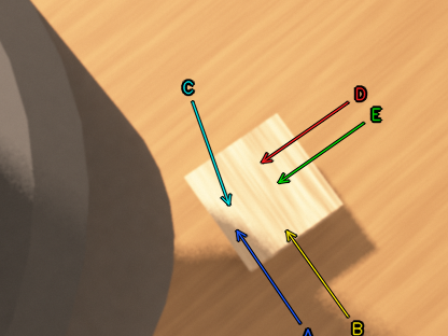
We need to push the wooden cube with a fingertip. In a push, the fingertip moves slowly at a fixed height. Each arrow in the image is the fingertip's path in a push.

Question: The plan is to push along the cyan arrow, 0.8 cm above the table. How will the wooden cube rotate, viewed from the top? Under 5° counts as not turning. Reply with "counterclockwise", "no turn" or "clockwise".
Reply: counterclockwise
